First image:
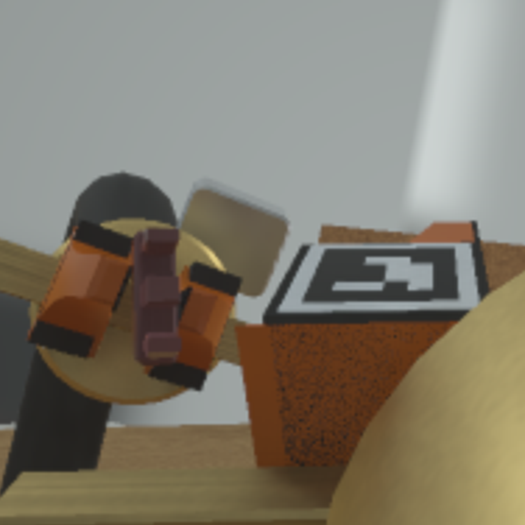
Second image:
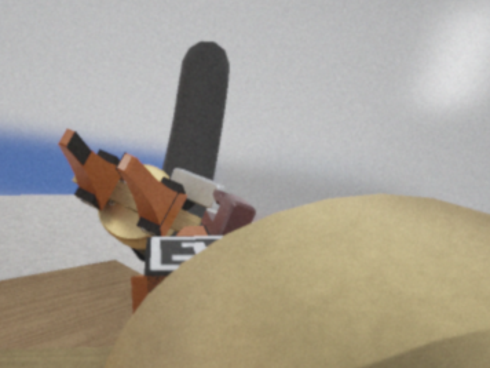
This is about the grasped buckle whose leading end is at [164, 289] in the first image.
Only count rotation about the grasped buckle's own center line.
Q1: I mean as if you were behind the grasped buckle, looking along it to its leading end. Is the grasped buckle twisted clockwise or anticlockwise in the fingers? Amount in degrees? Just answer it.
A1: Clockwise, 20.6°
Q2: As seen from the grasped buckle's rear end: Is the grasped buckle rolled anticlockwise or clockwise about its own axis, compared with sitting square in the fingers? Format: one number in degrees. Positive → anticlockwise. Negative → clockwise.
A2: -20.6
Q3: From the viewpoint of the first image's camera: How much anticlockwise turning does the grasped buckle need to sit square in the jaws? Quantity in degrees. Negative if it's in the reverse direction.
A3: -20.6
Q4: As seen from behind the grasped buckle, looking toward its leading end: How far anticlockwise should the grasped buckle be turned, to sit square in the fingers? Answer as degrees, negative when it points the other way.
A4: 20.6
